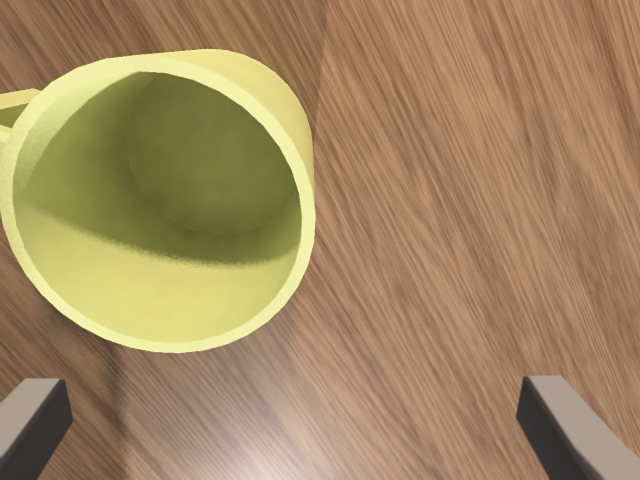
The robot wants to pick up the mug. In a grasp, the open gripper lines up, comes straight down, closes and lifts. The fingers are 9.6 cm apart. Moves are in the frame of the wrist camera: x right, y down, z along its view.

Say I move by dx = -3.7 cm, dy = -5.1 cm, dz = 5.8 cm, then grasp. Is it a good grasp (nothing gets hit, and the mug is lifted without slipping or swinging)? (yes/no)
yes

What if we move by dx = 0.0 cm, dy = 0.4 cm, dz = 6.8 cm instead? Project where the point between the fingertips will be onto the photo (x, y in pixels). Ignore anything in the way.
[305, 348]

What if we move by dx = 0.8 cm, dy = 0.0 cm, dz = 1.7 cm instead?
[330, 377]

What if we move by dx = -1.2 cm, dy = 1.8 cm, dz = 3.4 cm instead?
[260, 426]

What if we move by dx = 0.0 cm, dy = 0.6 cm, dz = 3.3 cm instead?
[301, 383]

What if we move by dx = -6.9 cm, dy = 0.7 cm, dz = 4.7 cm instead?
[80, 372]

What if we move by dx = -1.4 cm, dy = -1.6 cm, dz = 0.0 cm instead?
[229, 325]

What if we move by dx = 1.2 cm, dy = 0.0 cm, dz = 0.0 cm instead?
[353, 398]

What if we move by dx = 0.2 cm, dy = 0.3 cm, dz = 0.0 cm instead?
[304, 412]
